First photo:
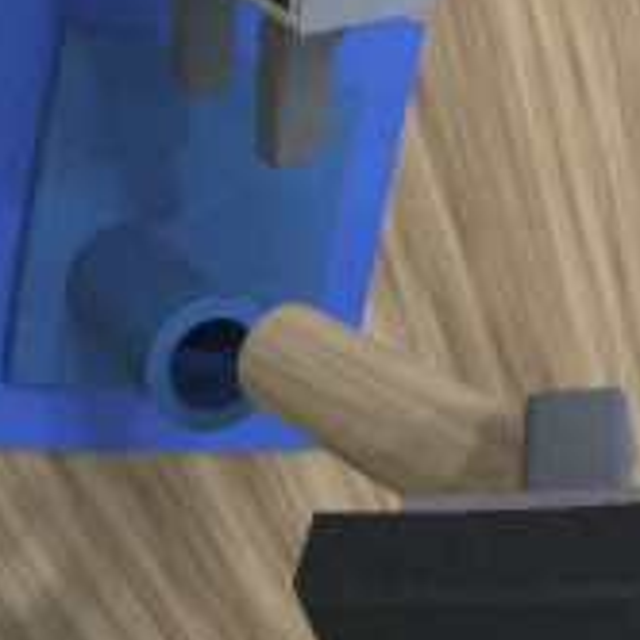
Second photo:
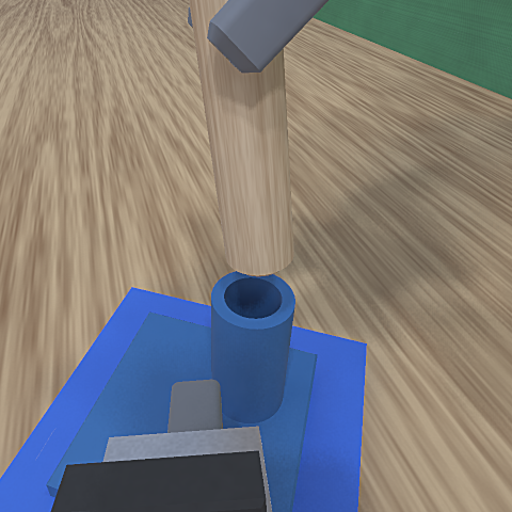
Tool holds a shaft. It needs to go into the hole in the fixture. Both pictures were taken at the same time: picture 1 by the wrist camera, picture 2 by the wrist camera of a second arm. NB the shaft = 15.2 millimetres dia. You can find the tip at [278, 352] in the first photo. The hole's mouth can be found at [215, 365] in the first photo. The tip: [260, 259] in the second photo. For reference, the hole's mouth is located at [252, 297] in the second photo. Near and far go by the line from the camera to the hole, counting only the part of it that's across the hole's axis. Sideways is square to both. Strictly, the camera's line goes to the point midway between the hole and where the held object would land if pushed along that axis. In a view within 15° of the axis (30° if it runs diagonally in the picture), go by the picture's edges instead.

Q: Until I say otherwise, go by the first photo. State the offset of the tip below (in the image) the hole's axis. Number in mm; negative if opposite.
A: -7.2

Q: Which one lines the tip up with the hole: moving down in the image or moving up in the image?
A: down

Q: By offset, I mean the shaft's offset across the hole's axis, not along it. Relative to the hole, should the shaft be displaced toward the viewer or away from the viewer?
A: Away from the viewer

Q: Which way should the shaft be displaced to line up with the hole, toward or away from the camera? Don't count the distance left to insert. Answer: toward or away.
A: away

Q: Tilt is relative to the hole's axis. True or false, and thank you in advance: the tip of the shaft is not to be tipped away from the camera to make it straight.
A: False

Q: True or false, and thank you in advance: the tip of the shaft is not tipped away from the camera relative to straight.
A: True
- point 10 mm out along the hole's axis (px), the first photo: [245, 390]
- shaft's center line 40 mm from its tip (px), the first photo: [504, 478]
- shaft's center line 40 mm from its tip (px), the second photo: [243, 84]
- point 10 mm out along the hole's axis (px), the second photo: [254, 268]
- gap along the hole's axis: 22.2 mm
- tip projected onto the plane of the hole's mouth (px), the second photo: [255, 328]
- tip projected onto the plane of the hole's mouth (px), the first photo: [207, 299]

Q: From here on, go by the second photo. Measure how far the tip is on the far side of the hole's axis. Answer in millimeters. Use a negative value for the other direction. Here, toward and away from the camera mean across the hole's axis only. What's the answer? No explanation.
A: -11.0
